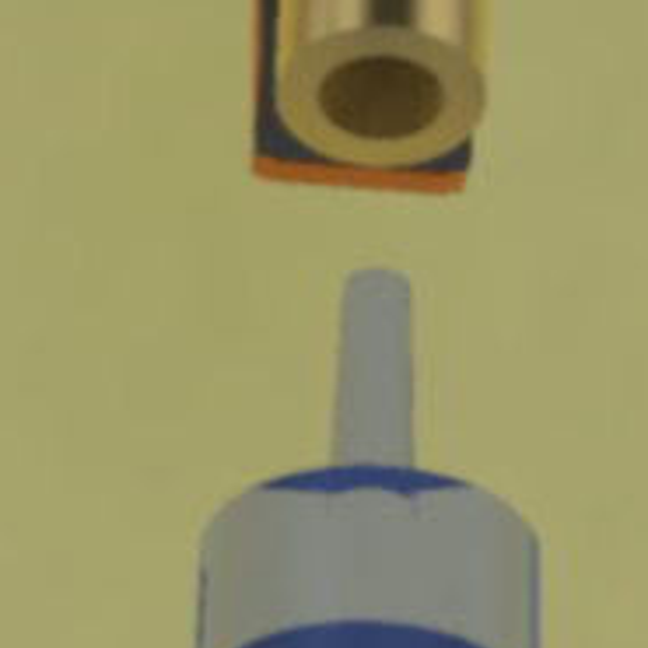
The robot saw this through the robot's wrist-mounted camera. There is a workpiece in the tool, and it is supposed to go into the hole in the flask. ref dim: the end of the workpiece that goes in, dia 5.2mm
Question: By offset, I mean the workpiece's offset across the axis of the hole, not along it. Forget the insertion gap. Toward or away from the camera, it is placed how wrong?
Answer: Too far away from the camera

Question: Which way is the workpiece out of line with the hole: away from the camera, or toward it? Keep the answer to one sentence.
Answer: It is out of line away from the camera.
